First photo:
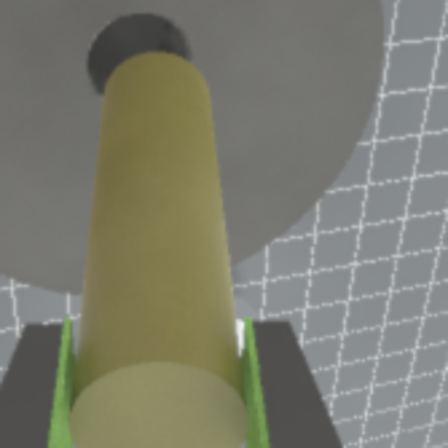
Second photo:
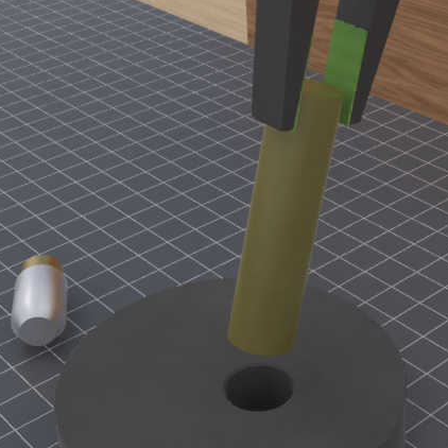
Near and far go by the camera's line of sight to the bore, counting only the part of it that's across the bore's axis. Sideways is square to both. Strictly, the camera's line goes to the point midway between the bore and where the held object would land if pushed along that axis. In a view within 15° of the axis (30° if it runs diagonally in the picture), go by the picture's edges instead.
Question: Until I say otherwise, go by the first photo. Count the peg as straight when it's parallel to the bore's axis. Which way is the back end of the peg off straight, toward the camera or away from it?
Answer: Toward the camera, by 7°.

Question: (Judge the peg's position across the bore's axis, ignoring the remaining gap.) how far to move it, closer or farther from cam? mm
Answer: farther, 1 mm

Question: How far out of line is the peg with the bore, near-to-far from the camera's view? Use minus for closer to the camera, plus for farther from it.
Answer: -1 mm

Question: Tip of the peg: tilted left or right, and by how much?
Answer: Right by 13°

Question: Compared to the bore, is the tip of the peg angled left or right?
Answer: Right.

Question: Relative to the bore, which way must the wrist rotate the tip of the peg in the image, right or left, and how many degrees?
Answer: Left, 13 degrees
